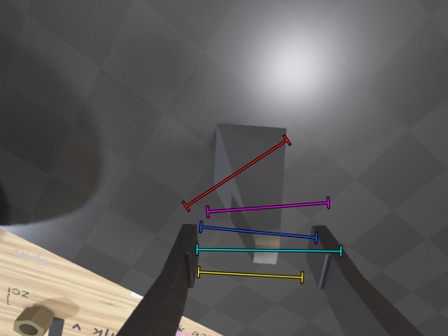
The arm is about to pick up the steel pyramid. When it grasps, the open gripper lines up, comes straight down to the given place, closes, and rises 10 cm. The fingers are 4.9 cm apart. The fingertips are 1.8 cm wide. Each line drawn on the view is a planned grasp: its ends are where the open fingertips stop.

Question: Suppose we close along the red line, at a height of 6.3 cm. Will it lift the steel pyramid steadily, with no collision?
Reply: No.
